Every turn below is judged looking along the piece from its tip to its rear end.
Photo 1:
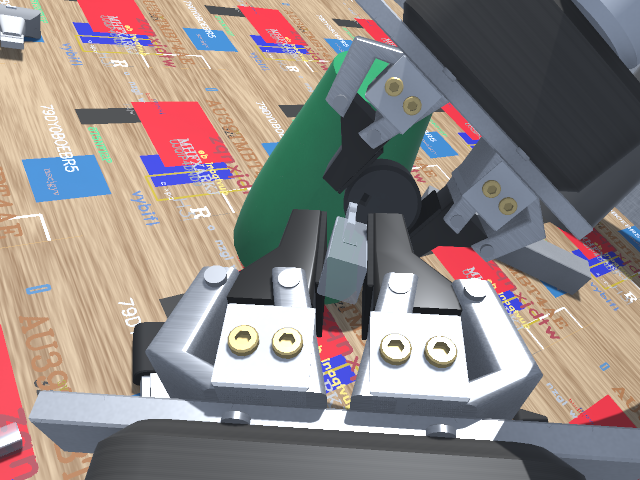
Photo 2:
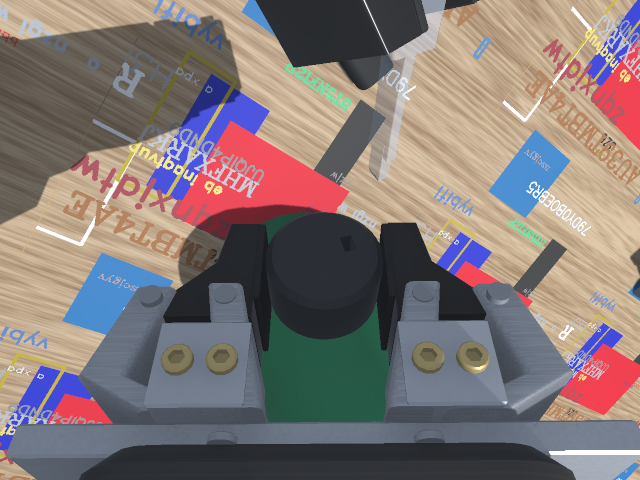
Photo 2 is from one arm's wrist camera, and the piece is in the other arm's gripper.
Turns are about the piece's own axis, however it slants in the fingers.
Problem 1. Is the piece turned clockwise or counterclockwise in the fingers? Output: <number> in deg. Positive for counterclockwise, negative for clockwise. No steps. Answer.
13.9
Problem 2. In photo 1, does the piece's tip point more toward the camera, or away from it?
away
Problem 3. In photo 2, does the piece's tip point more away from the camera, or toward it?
away
